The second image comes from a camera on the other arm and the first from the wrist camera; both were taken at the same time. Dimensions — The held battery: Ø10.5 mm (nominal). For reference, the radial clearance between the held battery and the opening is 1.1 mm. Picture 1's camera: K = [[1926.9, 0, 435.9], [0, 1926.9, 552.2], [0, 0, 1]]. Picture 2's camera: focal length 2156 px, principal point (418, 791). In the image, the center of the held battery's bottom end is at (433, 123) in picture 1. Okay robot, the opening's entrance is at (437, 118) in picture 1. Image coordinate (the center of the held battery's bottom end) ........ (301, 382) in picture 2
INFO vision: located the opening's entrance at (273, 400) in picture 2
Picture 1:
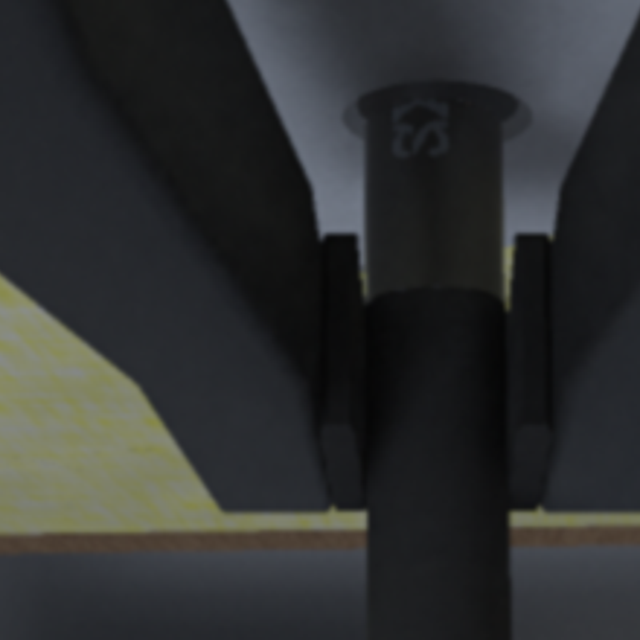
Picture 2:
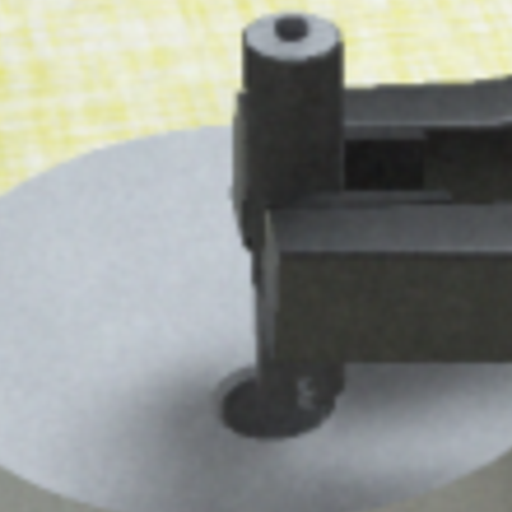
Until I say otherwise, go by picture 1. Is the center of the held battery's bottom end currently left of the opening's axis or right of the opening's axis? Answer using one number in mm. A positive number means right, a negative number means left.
-0.3
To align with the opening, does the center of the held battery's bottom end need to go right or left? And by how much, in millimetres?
Right, 0.3 mm
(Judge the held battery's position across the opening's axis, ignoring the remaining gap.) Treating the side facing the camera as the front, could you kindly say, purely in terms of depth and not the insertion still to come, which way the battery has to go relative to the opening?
Toward the back
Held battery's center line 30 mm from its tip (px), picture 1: (438, 514)
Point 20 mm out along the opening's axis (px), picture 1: (439, 370)
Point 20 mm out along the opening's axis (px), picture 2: (265, 255)
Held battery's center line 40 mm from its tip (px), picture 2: (293, 70)
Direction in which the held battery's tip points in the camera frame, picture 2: [-0.02, 0.67, 0.74]
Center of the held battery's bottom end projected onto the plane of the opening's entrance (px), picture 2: (302, 395)
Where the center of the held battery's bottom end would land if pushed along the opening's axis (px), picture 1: (432, 100)
